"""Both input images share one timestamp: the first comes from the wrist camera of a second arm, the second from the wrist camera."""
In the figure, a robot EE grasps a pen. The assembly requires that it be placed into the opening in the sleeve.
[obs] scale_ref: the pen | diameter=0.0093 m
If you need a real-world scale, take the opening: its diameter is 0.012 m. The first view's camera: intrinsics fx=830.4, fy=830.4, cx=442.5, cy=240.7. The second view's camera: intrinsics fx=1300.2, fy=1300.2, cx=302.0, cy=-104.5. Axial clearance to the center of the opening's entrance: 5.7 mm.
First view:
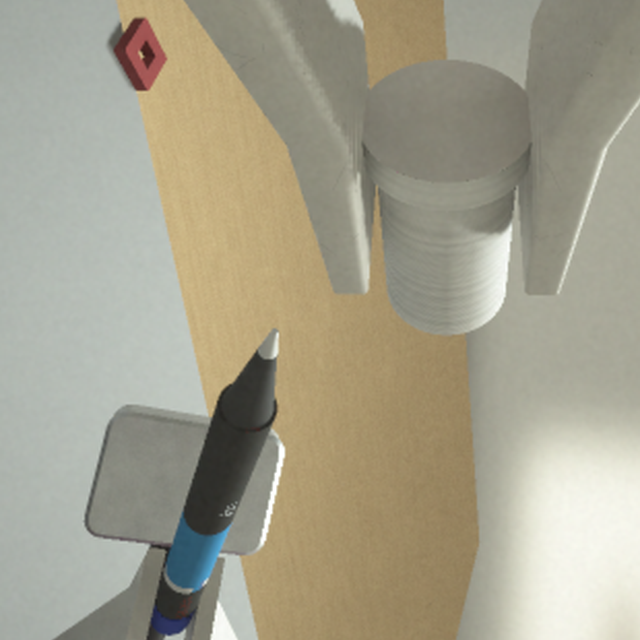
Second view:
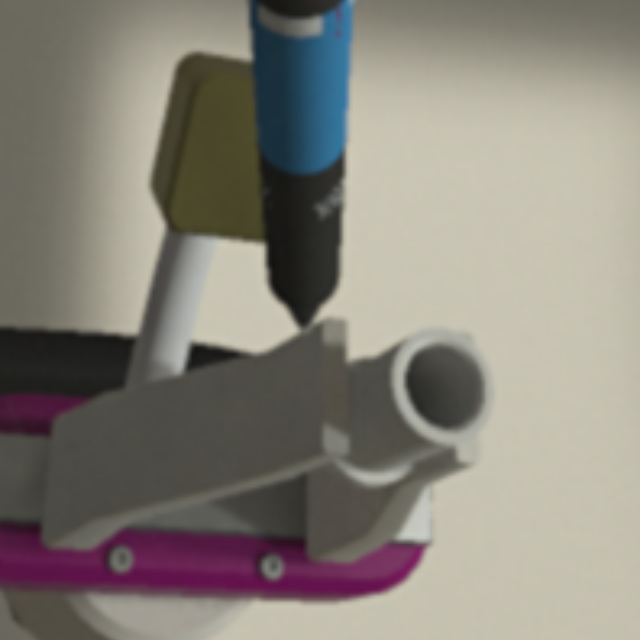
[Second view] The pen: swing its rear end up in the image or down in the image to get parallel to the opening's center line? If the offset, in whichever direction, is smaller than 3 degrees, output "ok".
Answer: Down

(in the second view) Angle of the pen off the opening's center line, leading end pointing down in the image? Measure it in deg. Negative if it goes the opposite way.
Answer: +15.0

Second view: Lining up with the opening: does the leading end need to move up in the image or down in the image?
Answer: Down

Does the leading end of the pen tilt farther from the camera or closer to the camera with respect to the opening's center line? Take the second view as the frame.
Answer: Farther

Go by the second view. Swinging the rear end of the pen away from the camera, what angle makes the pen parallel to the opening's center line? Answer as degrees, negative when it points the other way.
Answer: +15.0

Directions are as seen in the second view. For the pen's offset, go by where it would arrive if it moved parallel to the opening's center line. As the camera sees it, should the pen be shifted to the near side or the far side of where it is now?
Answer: the far side

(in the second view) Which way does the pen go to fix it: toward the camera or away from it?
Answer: Away from the camera, 18 mm.
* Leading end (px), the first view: (275, 330)
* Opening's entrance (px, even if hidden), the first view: (446, 284)
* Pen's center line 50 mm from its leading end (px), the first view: (216, 492)
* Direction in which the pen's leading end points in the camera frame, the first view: [0.35, -0.65, -0.67]
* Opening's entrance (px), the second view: (443, 384)
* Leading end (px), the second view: (303, 331)
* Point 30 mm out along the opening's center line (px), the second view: (545, 334)
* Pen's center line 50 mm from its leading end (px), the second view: (302, 166)
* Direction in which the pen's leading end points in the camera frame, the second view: [0.00, 0.62, 0.79]
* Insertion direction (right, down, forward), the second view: [-0.34, 0.51, 0.79]
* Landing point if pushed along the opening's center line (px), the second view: (290, 341)
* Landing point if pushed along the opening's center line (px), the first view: (268, 307)

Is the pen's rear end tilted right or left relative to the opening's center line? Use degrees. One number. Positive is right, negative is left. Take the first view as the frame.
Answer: -21.1
